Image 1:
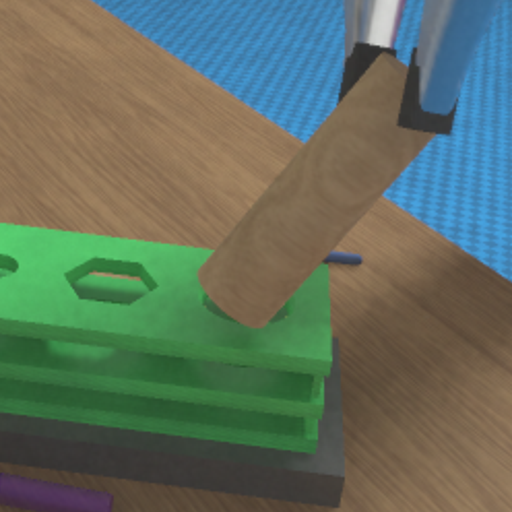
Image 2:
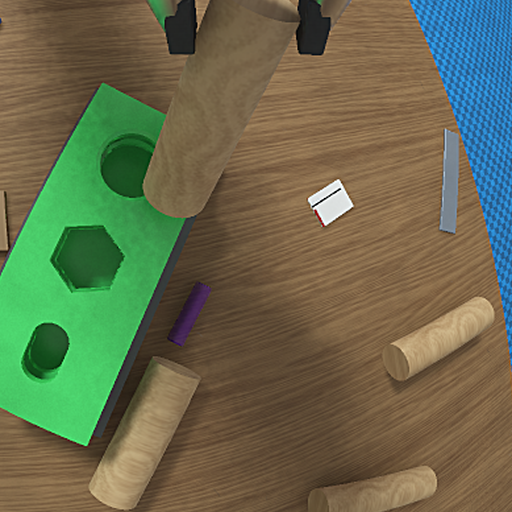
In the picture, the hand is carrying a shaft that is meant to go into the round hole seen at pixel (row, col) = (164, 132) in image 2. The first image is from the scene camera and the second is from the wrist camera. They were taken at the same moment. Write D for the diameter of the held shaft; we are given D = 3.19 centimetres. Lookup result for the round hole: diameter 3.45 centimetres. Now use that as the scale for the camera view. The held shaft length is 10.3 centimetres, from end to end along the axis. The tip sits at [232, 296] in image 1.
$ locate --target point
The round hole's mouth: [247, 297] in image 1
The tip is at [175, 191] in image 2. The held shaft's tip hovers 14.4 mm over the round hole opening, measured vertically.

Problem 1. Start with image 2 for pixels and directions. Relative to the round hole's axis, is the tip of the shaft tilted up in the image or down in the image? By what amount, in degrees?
Down, 31°
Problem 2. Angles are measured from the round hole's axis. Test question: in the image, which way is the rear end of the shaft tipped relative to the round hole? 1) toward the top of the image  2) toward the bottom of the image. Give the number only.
1
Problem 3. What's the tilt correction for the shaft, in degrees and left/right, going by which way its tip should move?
7° right
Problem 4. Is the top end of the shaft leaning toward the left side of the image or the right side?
Right side
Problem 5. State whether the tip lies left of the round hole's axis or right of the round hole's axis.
Right
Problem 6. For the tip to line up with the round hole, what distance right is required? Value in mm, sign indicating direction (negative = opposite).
-21
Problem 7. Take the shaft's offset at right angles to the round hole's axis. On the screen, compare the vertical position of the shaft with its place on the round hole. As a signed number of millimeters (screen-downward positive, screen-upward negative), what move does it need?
-15 mm
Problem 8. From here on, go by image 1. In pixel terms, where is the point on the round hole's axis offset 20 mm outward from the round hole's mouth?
[253, 253]
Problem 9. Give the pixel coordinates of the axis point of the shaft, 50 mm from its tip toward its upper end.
[318, 197]
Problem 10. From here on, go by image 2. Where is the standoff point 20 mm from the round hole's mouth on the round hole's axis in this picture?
[135, 154]
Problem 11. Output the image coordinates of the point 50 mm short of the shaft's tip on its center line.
[208, 113]
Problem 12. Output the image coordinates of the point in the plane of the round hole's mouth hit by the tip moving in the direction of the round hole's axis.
[170, 195]
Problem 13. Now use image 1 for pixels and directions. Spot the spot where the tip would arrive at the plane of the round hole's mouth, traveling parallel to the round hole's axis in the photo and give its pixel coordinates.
[228, 329]
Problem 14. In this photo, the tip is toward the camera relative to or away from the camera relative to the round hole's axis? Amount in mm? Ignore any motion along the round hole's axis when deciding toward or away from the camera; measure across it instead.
Toward, 25 mm
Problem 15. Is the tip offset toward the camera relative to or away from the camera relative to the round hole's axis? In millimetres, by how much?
Toward, 25 mm
